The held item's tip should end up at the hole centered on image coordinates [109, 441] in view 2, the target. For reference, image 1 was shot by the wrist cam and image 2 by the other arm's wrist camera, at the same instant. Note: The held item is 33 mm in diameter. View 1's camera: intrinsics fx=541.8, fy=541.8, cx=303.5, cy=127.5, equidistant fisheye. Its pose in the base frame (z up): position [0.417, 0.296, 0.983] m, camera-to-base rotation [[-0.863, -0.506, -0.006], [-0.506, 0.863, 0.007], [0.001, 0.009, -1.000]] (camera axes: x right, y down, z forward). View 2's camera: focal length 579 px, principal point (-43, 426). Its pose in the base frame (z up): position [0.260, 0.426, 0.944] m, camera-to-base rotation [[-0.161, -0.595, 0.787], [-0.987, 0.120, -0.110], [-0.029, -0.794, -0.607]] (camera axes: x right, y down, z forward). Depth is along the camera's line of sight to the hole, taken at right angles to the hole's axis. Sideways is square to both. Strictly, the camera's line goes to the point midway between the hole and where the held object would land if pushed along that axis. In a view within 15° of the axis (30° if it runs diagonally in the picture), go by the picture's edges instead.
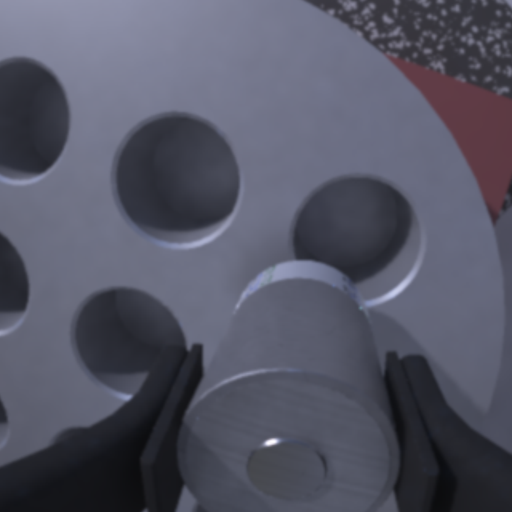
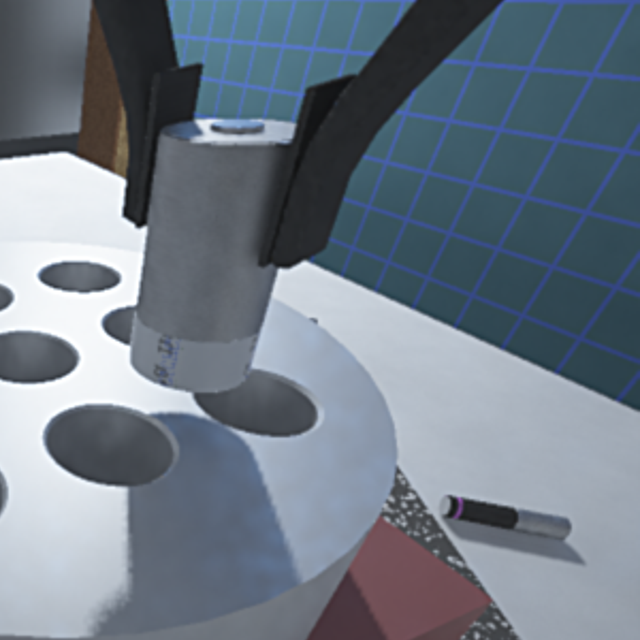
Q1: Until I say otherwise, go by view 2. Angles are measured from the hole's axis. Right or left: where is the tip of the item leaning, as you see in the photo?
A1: right
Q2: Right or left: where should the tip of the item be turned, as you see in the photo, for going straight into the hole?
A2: left
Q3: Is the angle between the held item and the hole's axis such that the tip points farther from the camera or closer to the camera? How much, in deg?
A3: closer, 1.1°
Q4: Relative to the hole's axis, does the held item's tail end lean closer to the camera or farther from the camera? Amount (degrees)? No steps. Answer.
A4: farther, 1.1°
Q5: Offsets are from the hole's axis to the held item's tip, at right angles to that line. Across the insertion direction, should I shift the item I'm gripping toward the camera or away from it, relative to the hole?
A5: I should shift it toward the camera.
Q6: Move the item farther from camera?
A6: No
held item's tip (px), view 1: (302, 323)
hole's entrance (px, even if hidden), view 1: (297, 403)
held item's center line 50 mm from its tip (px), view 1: (291, 428)
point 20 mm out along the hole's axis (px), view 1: (296, 440)
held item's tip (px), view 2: (187, 363)
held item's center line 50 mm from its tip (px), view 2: (225, 180)
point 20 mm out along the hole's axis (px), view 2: (119, 380)
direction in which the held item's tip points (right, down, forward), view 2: [0.05, 0.81, 0.58]
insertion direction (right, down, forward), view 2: [0.03, 0.79, 0.61]
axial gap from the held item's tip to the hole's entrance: 13.2 mm
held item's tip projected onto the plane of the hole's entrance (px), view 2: (177, 400)
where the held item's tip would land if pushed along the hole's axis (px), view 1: (302, 305)
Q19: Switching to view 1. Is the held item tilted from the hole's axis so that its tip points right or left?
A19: right
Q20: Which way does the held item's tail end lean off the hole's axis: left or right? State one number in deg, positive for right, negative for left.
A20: -2.0
